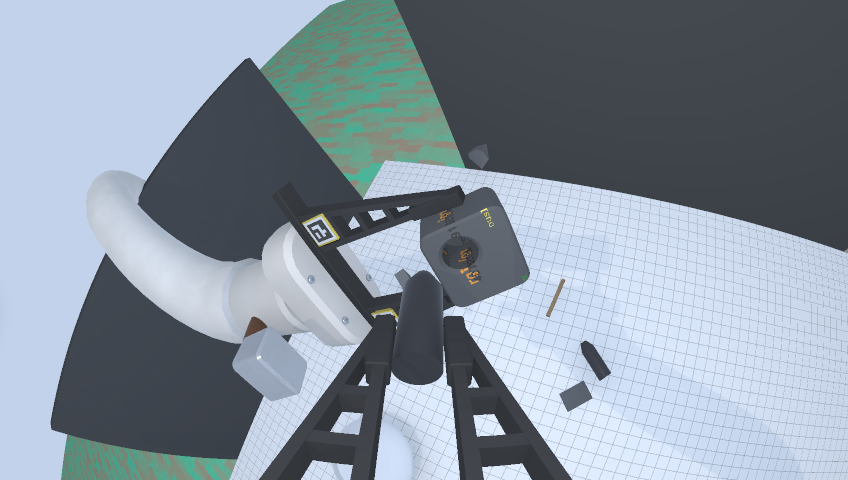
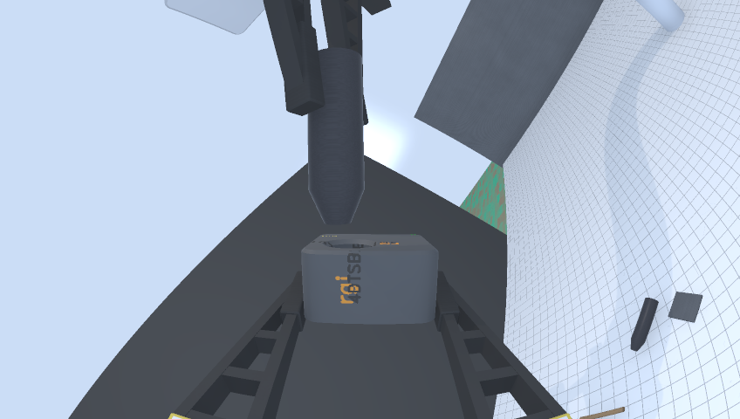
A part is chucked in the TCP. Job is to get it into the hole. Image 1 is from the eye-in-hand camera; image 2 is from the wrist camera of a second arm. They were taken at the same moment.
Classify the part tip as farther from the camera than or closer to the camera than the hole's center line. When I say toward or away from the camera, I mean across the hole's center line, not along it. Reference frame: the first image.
Farther
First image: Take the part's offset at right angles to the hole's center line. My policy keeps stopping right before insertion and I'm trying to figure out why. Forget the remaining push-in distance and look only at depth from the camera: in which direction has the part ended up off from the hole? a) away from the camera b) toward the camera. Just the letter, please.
a
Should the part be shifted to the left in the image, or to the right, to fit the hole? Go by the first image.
It should be shifted to the right.
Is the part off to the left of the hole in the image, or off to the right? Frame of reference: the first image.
It's off to the left.
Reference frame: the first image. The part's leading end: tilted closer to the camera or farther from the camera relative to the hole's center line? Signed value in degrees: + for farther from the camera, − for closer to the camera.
1
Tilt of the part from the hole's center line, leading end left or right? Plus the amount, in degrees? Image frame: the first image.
2° right
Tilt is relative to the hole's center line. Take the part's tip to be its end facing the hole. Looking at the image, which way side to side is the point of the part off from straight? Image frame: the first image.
Right
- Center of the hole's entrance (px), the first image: (460,255)
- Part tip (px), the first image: (423,277)
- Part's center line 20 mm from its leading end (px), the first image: (421,308)
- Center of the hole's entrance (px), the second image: (350,243)
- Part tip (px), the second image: (337,223)
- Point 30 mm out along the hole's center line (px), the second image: (350,156)
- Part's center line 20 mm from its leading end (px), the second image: (335,153)
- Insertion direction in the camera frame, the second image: [0.00, 1.00, 0.05]
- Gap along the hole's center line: 0.0087 m
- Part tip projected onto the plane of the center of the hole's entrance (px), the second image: (337,252)
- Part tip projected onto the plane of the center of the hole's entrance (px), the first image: (423,266)
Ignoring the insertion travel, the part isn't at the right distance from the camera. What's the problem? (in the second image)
It's too close to the camera.
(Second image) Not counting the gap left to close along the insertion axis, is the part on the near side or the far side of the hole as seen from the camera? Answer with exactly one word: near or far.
near
